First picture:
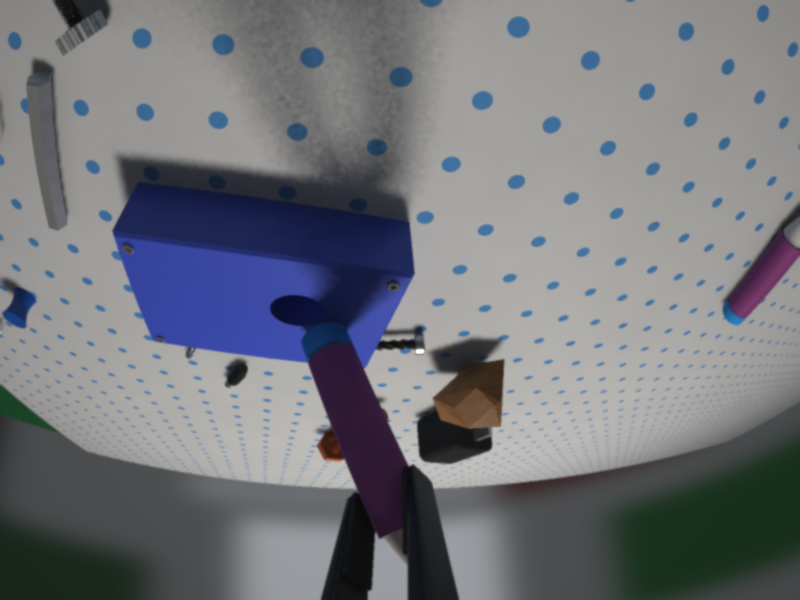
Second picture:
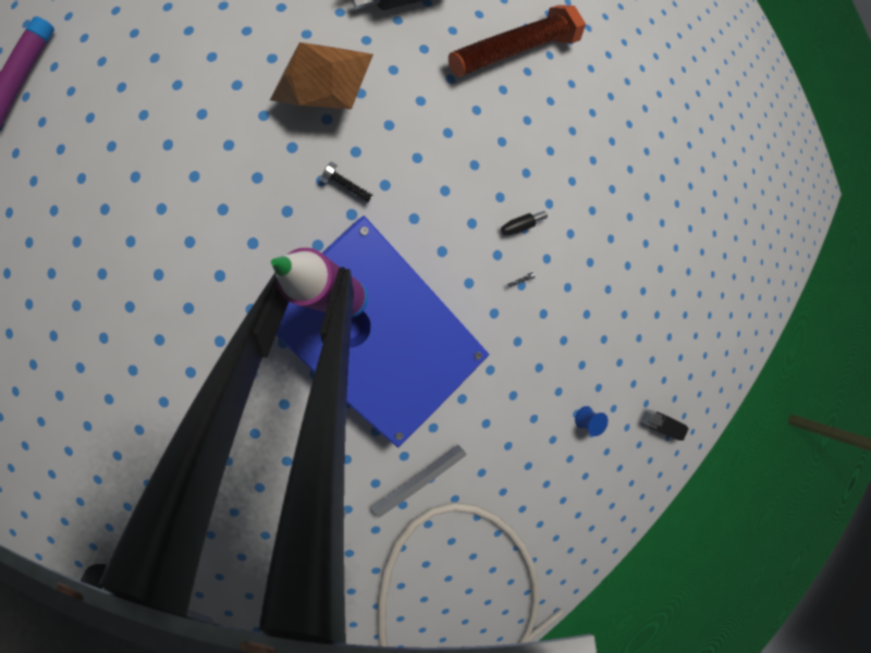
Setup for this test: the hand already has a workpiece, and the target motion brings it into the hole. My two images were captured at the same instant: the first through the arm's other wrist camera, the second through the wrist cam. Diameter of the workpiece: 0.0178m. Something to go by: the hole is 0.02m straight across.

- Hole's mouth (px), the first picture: [297, 311]
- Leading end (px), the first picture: [323, 335]
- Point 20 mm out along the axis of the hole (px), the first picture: [292, 362]
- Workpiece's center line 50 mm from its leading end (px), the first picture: [374, 459]
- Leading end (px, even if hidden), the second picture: [349, 298]
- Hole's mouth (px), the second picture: [350, 327]
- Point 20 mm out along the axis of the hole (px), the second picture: [356, 334]
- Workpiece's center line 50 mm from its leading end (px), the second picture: [323, 285]
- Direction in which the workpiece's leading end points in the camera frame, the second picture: [0.00, 0.08, 1.00]
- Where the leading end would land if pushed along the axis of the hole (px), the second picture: [349, 297]
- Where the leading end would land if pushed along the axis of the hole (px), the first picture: [323, 328]
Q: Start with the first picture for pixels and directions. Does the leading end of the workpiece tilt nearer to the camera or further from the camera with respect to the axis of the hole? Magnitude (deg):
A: Further, 5°
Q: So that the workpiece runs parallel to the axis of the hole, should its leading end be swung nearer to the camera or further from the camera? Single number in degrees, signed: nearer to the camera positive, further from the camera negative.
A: 5
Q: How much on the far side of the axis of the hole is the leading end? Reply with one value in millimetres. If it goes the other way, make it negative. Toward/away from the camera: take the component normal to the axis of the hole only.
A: 10
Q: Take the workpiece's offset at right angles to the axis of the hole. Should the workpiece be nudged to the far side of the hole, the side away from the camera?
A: No
